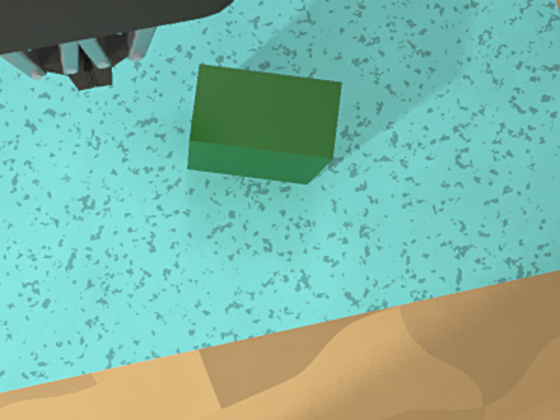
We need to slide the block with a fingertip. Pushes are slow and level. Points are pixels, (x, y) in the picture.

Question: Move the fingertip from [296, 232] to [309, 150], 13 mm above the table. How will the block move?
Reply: It slides, and turns counterclockwise by about 30° (seen from above).
